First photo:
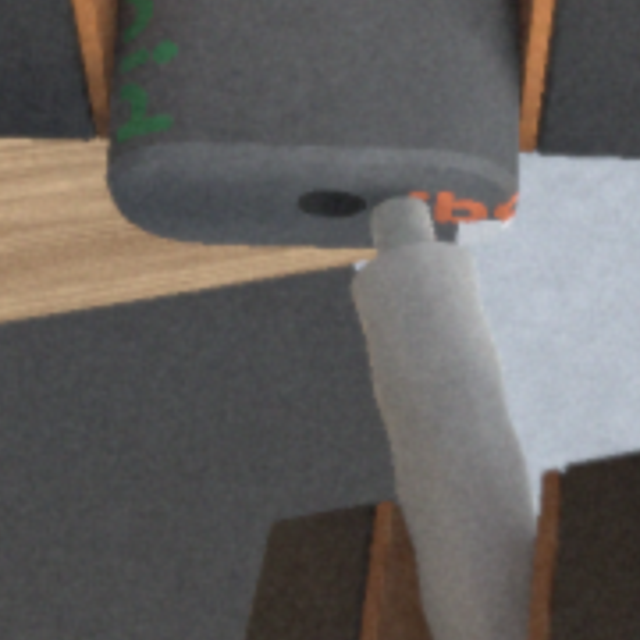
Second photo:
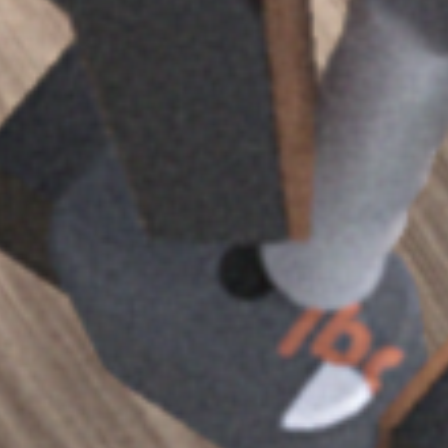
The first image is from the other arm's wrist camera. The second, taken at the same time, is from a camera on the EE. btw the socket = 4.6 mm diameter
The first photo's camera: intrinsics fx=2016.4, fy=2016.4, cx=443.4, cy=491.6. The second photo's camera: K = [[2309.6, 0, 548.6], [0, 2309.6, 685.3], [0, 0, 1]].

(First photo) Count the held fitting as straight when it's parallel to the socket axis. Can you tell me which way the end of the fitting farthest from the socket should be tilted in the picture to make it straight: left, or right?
Left

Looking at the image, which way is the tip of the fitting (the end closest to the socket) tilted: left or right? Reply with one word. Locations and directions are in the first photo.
left

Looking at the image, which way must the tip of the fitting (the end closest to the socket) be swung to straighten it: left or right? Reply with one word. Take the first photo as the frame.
right

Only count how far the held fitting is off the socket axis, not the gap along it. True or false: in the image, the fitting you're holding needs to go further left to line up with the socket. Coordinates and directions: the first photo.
True

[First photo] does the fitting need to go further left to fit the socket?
yes

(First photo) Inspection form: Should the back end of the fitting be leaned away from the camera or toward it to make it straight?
The back end should be leaned 10° away from the camera.

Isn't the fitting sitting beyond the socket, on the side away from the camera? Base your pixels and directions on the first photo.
No
